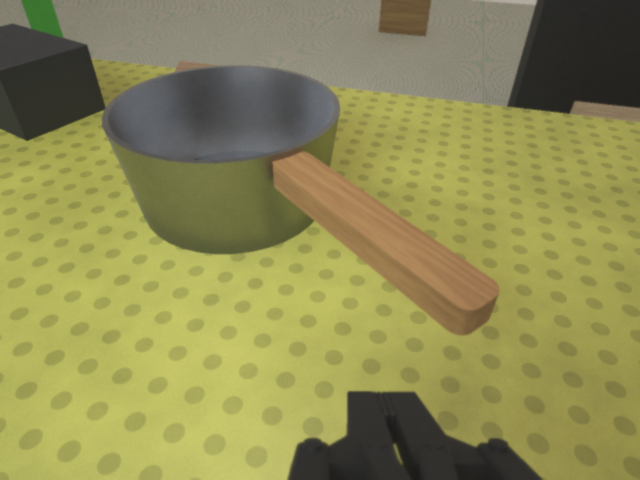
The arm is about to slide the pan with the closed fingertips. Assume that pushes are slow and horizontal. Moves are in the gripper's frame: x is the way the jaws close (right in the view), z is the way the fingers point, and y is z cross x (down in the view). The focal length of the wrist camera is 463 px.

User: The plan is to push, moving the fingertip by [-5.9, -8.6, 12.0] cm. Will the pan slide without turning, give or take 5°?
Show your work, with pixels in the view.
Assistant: The push goes from [381, 405] to [249, 165].
In the view, it goes mostly up.
The center of mass is at [237, 168]. Projected to the push's height, it's at [233, 133].
The push's line passes through the center of mass.
Pushing up, through the center of mass, slides it with almost no turn.
Answer: Yes.

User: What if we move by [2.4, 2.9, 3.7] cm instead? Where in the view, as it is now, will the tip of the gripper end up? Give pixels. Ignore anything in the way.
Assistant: [427, 436]

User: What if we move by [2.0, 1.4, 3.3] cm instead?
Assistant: [419, 406]

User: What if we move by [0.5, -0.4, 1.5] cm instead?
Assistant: [390, 376]

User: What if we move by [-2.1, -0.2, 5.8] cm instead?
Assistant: [314, 345]

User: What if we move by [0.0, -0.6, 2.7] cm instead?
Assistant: [371, 360]

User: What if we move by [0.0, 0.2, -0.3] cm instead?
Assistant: [382, 414]

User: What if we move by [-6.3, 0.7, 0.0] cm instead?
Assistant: [183, 424]

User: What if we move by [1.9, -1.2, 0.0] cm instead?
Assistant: [441, 367]
